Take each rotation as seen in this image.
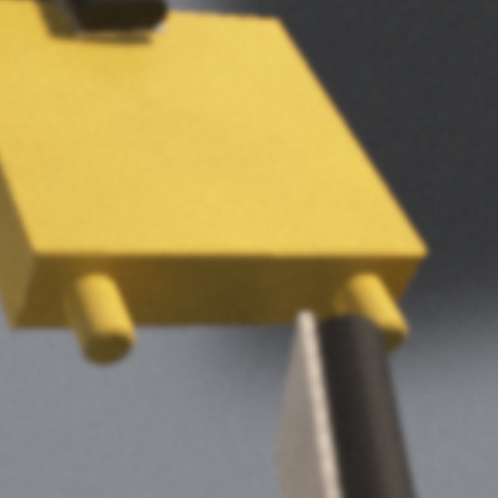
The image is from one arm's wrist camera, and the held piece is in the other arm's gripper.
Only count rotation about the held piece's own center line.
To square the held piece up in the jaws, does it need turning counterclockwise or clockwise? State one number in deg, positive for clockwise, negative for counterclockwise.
-8
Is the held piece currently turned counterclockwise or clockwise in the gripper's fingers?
Clockwise
